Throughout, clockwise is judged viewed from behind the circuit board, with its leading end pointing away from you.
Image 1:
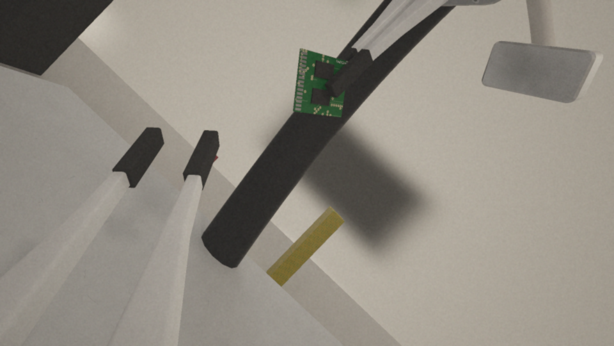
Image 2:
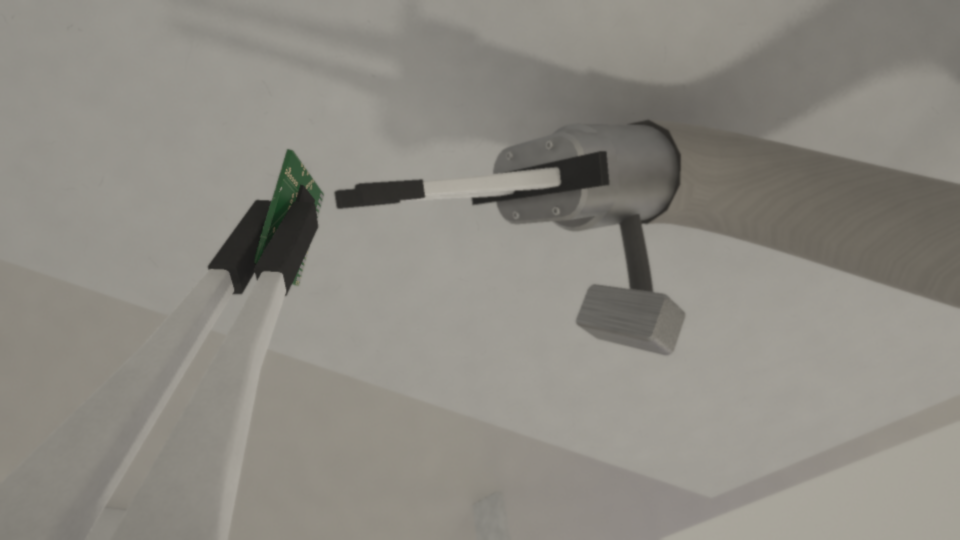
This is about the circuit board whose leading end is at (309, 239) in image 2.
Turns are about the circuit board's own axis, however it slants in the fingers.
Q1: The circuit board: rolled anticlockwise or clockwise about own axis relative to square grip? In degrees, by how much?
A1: 9° clockwise
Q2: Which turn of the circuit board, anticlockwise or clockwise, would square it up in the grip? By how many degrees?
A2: 9° anticlockwise
